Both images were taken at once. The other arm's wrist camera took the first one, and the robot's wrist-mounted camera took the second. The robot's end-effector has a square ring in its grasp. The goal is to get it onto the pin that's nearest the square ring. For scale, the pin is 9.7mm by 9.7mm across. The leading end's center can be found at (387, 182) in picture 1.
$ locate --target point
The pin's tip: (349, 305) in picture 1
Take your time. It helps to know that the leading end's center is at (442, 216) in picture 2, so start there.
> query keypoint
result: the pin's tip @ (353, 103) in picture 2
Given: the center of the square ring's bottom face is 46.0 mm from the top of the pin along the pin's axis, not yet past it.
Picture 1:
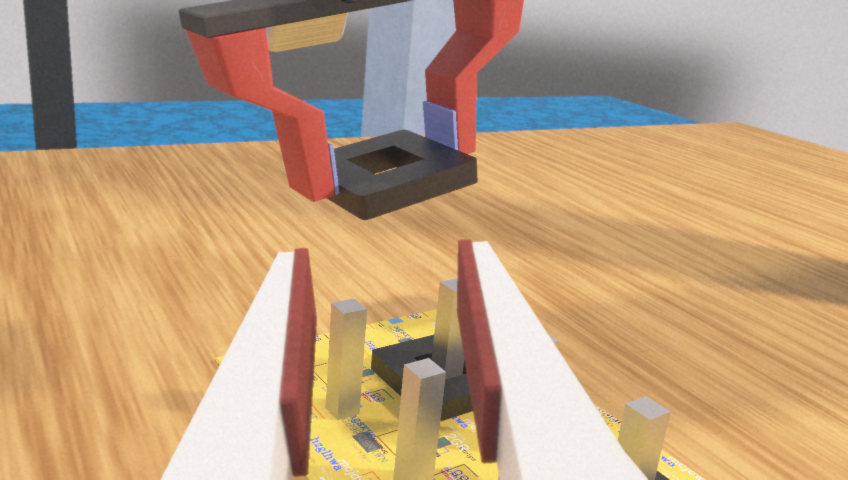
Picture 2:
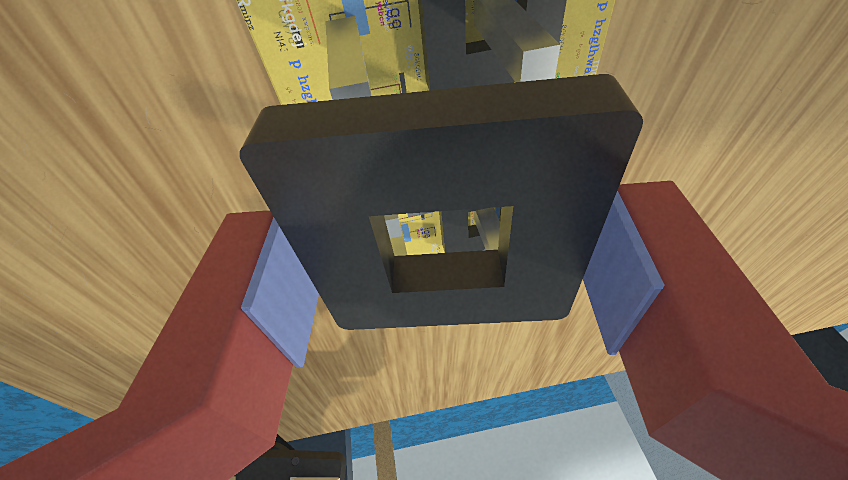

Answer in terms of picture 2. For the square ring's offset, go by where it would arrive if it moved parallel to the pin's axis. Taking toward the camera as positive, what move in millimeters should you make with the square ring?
-1 mm
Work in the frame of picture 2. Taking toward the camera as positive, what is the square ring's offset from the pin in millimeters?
1 mm
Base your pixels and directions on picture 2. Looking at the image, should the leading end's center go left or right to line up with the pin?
Left
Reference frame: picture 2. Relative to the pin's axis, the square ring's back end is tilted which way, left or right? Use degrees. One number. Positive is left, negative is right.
+11
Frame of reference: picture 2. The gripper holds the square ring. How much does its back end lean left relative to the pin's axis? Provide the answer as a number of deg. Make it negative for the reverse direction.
+11
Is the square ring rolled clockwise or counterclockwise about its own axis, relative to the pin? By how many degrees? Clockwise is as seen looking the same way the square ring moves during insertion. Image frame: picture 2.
0 degrees
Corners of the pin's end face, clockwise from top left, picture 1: (331, 302), (354, 298), (367, 308), (344, 313)
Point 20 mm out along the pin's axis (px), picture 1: (352, 255)
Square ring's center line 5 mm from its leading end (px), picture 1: (385, 169)
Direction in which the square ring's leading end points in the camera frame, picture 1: [0.07, 0.90, 0.44]
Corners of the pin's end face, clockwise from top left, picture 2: (329, 89), (368, 81), (375, 116), (339, 123)
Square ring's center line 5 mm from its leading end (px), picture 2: (443, 238)
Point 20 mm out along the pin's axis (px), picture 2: (359, 149)
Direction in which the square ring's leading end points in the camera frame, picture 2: [0.00, -0.76, 0.65]
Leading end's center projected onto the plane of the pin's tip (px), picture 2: (402, 90)
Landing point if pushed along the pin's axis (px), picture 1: (378, 298)
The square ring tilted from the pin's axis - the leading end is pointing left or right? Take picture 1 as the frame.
Right
